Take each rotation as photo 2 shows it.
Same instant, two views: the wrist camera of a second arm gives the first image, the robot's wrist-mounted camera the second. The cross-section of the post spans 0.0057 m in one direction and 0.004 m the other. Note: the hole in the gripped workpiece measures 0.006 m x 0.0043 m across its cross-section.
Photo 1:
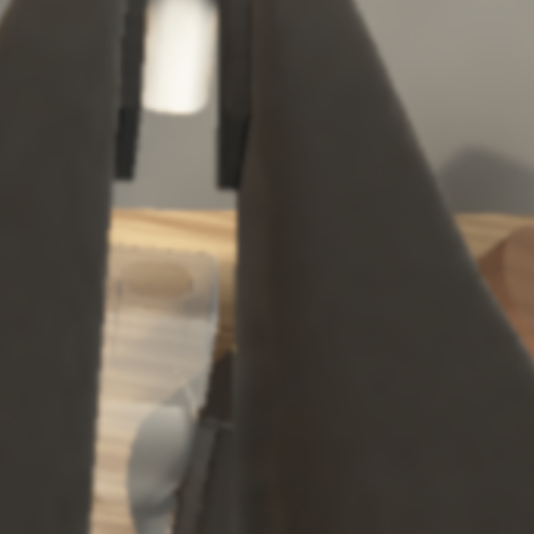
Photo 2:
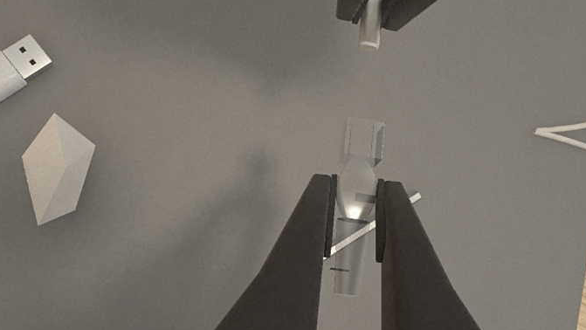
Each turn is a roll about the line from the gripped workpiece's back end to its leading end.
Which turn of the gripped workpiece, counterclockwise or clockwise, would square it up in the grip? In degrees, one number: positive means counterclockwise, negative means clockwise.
10
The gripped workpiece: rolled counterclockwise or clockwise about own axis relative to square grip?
clockwise
